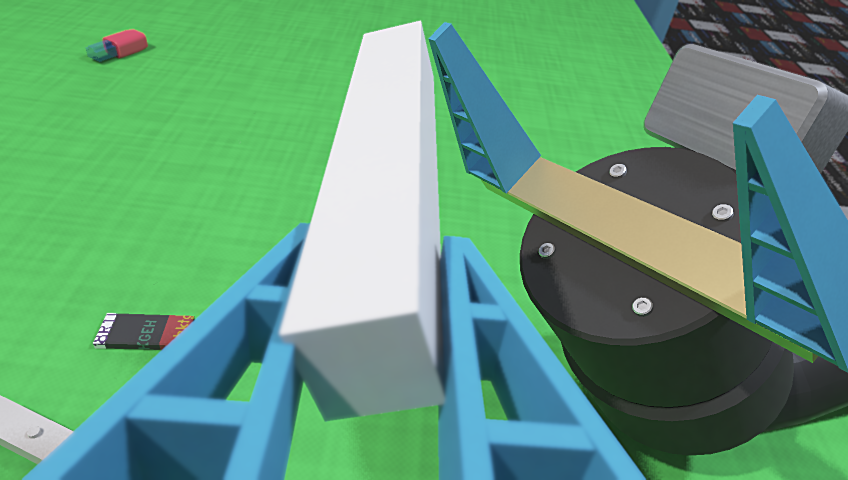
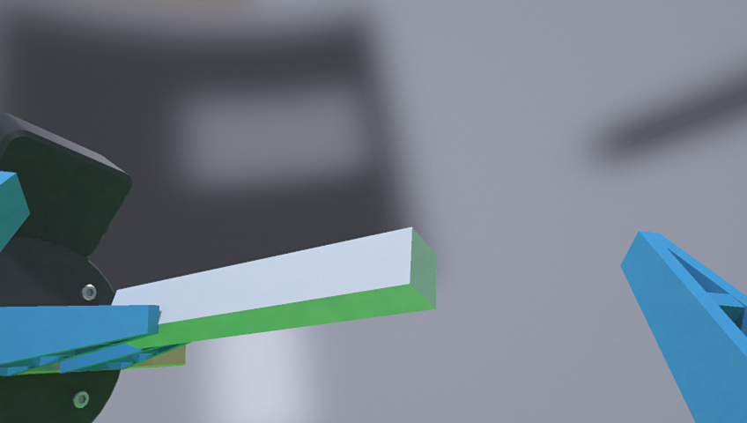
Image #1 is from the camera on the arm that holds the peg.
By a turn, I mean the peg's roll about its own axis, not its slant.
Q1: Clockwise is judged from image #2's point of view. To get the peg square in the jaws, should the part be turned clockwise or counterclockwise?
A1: counterclockwise
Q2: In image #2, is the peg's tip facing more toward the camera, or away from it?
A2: toward
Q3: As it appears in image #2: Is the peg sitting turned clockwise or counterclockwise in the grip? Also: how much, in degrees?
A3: 19 degrees clockwise
